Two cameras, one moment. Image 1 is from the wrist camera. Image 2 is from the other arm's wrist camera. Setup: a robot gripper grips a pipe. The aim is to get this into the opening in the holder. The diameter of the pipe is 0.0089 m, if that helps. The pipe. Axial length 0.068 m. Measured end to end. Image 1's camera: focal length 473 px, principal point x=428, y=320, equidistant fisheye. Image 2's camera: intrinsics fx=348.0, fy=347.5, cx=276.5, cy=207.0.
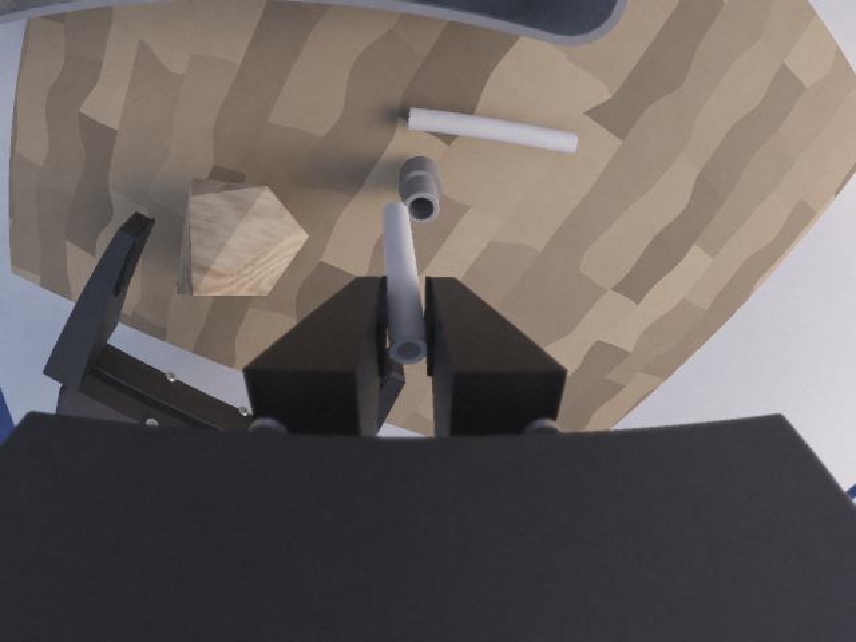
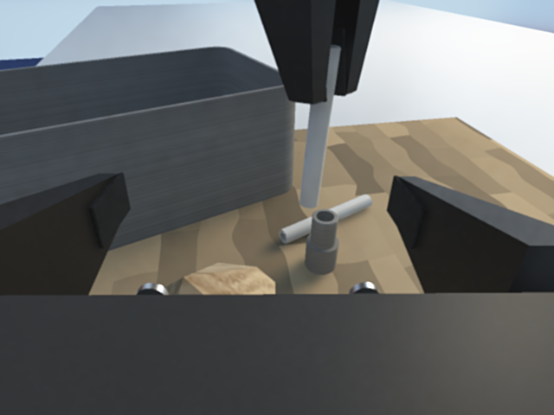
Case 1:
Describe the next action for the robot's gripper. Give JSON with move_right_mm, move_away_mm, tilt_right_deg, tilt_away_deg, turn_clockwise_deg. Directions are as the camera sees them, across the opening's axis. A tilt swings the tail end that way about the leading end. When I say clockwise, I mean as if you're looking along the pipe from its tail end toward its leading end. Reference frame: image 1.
{"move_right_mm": 9.1, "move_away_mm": 3.2, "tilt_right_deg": -4, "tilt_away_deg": 0, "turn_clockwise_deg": 0}
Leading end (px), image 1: x=395, y=213
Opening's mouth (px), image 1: x=421, y=208
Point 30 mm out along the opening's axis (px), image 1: x=423, y=251
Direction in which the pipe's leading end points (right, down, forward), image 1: [-0.10, -0.63, 0.77]
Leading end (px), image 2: x=308, y=203
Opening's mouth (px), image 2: x=325, y=216
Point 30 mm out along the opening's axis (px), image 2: x=331, y=163
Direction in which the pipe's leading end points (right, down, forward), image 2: [-0.06, 0.83, 0.55]
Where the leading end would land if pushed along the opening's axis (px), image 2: x=307, y=220
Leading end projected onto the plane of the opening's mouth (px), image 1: x=396, y=200

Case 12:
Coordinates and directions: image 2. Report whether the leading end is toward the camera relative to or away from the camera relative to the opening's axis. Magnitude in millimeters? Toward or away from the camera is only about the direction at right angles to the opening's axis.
Toward, 5 mm

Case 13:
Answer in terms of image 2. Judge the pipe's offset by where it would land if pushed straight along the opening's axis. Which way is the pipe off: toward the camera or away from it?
Toward the camera, 5 mm.
